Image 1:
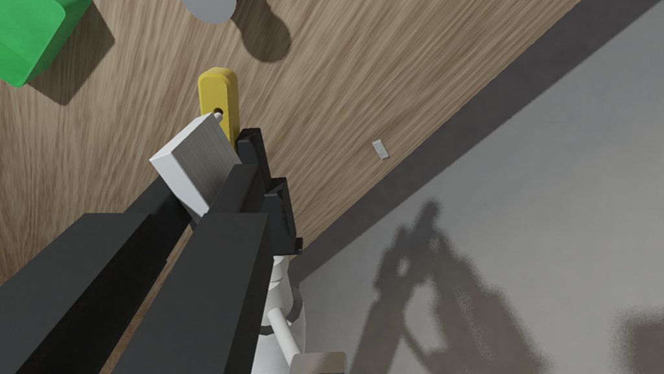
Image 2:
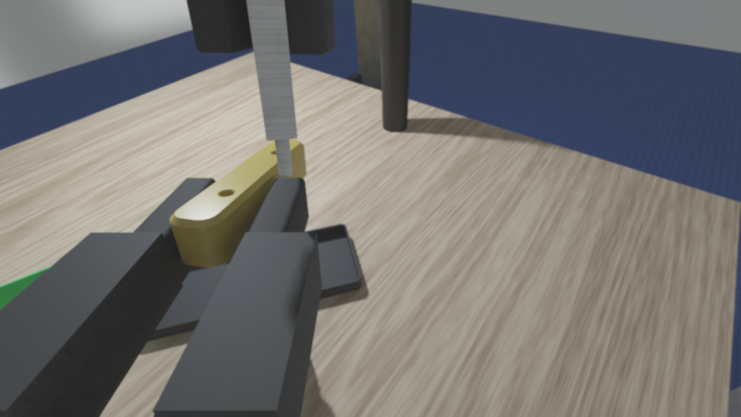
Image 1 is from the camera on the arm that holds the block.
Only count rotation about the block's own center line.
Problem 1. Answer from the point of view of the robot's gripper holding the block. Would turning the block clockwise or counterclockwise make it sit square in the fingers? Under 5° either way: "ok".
Clockwise

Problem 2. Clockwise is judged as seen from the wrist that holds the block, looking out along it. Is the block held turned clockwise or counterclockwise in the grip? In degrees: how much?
21° counterclockwise

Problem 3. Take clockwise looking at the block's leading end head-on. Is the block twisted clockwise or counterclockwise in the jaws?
Clockwise
